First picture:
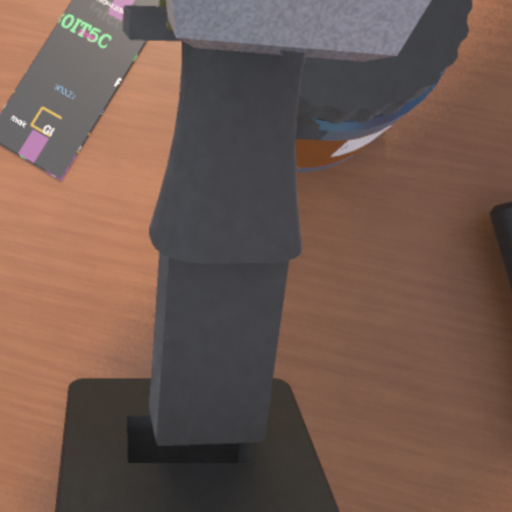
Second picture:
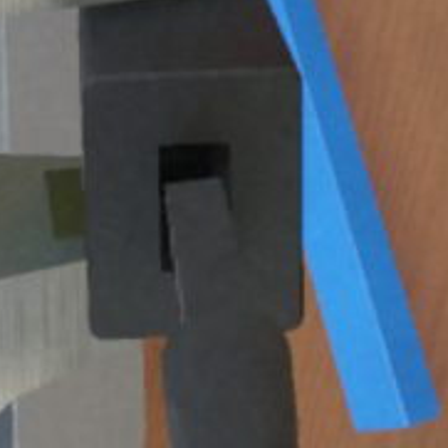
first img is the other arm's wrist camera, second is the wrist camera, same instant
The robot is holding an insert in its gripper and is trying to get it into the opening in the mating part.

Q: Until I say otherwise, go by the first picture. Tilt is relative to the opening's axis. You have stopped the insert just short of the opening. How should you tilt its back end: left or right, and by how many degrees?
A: Left, 2.0°

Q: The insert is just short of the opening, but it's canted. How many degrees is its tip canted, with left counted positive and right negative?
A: +2.0°

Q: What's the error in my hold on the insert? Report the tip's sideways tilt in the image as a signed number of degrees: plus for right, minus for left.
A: -2.0°

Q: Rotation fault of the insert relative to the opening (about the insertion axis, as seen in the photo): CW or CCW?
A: CCW

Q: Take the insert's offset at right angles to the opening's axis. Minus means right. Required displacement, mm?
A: 1.5 mm
